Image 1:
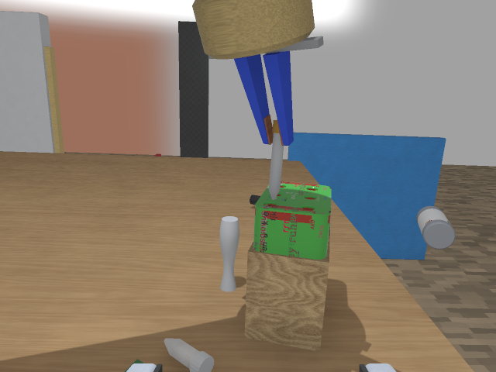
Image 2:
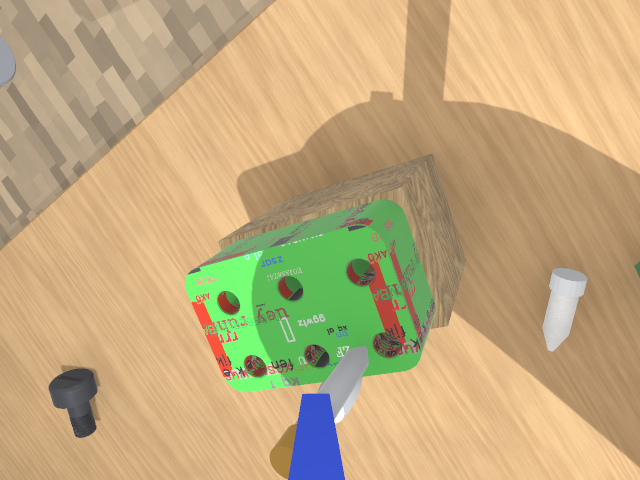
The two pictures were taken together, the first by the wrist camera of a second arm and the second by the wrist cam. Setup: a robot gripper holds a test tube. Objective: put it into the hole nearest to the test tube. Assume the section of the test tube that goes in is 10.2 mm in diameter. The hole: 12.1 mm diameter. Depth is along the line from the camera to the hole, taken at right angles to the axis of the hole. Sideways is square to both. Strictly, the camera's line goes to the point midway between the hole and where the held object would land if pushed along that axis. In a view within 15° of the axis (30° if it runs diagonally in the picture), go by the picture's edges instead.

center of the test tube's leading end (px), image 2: (364, 348)
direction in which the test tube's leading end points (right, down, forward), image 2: [0.40, -0.31, 0.86]

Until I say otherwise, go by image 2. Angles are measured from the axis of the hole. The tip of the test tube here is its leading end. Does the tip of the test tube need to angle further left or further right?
Further left
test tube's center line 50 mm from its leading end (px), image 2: (315, 420)
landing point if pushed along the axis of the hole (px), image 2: (365, 346)
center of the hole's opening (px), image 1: (270, 203)
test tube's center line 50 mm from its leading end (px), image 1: (278, 144)

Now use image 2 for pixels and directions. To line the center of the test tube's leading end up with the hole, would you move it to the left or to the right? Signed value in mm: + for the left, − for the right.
-7.6

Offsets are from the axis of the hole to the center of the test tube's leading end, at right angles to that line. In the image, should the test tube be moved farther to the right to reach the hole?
Yes
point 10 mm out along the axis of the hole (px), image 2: (380, 358)
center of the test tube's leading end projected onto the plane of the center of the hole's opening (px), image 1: (273, 201)
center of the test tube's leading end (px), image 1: (273, 199)
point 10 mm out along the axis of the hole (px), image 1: (270, 193)
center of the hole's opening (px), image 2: (386, 346)

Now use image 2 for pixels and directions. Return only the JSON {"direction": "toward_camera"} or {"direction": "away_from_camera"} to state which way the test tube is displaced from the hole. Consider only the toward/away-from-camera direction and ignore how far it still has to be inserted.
{"direction": "away_from_camera"}

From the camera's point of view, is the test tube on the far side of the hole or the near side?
The far side

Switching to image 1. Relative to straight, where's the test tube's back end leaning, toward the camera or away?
It's leaning away from the camera.

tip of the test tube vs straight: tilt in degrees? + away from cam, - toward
-3°

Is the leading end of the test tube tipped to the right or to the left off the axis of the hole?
left

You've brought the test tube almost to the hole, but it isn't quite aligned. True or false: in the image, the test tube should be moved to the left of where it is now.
True

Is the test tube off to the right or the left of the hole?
It's off to the right.
